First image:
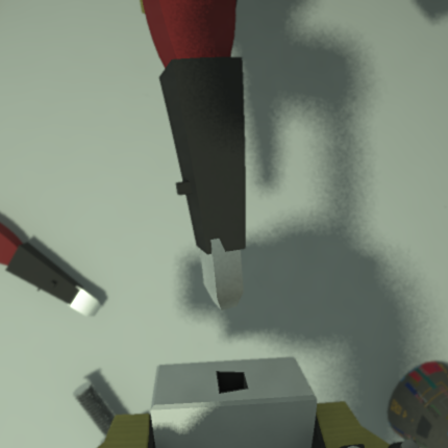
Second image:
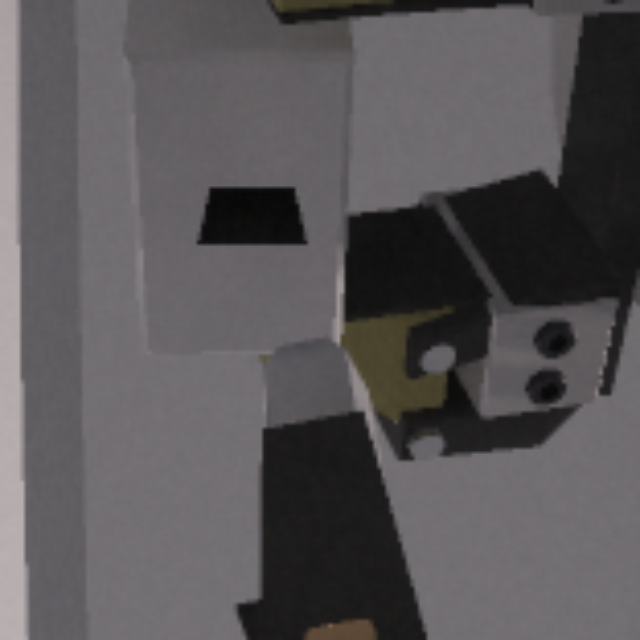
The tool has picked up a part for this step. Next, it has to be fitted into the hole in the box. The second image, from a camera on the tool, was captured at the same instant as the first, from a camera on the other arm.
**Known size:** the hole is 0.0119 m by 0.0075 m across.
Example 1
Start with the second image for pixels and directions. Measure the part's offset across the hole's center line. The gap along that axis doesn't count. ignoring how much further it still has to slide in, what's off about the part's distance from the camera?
it's too far
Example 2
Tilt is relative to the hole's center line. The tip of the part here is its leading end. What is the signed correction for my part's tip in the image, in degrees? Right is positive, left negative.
3.3°
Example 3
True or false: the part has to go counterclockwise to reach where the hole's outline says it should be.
False.
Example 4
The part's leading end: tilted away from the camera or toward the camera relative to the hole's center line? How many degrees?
3.0° toward
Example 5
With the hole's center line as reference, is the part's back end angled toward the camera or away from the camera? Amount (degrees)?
3.0° away
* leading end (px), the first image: (225,304)
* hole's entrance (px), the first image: (231,380)
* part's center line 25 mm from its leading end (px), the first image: (213,190)
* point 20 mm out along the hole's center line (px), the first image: (229,306)
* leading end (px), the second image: (306,355)
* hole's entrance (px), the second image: (252,215)
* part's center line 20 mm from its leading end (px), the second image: (328,505)
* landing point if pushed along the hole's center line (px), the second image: (298,227)
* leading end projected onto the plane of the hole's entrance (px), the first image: (227,391)
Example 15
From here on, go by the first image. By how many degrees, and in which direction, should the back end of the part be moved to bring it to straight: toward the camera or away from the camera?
3.6°, away from the camera
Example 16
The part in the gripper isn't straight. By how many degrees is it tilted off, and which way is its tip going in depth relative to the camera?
3.6°, tip away from the camera
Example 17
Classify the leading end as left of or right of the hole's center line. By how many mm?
1.1 mm left
